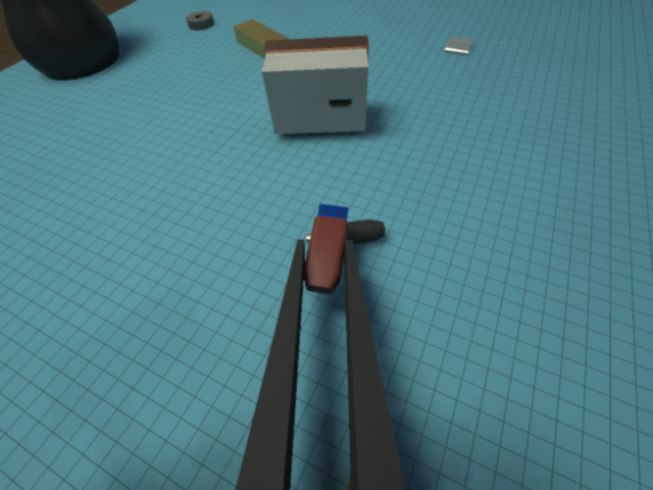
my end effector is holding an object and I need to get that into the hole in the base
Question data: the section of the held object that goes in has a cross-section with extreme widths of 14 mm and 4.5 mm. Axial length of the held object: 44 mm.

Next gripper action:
Tilt the object's tail end 8.2° right and 3.9° toward the camera, pivoting on its leading end. Turn it 3.7° counterclockwise, as seen from its tail end. Move the object 0.0038 m right. Then guide it straight in.

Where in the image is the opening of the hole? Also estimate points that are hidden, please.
(340, 103)

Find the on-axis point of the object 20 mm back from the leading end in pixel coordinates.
(327, 242)

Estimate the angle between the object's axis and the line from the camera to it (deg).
52.4

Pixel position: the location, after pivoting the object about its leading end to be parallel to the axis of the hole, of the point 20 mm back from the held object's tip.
(334, 240)

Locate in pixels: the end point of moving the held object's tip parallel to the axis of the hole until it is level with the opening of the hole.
(334, 103)
